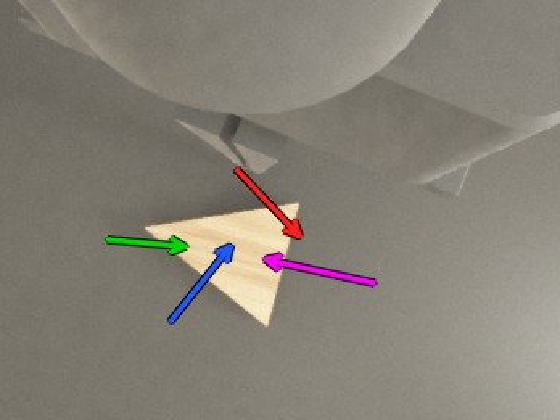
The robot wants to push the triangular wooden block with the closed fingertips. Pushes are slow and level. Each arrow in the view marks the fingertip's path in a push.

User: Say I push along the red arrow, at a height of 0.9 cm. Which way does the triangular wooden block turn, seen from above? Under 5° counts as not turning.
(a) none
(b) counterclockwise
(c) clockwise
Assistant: c
